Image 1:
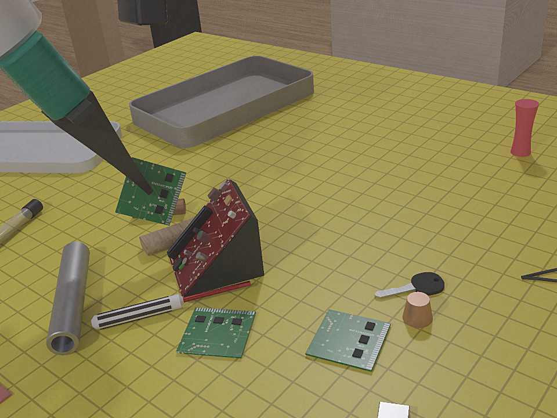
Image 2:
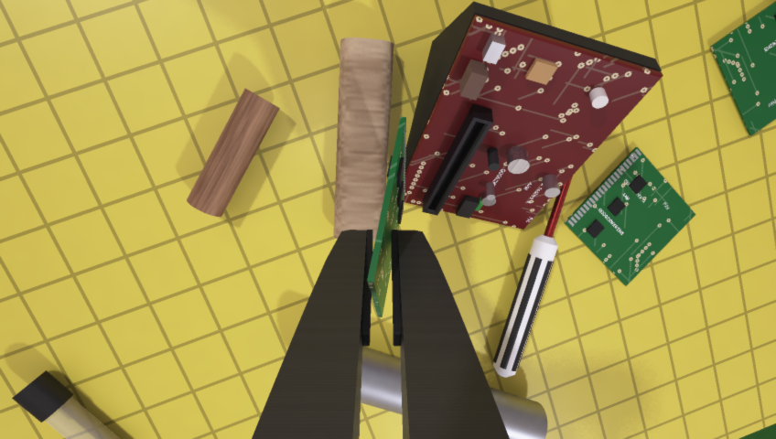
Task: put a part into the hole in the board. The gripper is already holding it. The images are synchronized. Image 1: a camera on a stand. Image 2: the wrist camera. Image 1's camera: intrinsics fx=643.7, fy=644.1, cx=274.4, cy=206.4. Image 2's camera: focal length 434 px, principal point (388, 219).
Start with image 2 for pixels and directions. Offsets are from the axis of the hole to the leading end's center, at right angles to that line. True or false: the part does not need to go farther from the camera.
False
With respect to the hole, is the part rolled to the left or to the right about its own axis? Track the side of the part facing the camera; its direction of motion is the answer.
left
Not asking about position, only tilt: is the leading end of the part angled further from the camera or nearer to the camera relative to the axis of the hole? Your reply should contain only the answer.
nearer
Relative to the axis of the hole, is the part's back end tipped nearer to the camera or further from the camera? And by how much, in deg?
15 degrees further
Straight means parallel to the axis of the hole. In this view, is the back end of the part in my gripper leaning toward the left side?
Yes
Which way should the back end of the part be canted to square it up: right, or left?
It should be canted right.
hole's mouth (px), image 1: (186, 230)
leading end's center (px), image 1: (177, 199)
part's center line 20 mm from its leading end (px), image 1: (155, 193)
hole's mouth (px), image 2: (453, 172)
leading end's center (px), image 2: (403, 160)
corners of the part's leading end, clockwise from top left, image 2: (400, 116), (406, 117), (405, 192), (401, 191)
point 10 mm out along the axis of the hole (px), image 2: (453, 193)
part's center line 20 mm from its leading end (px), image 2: (392, 216)
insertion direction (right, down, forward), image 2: [0.07, -0.79, 0.61]
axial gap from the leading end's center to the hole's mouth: 13 mm
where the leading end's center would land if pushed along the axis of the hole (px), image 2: (405, 133)
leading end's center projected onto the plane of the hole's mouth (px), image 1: (189, 206)
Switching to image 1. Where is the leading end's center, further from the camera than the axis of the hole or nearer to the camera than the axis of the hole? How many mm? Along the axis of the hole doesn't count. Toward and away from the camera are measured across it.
17 mm further
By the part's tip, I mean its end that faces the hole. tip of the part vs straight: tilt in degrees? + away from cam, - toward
-8°
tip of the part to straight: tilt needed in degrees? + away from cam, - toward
+8°
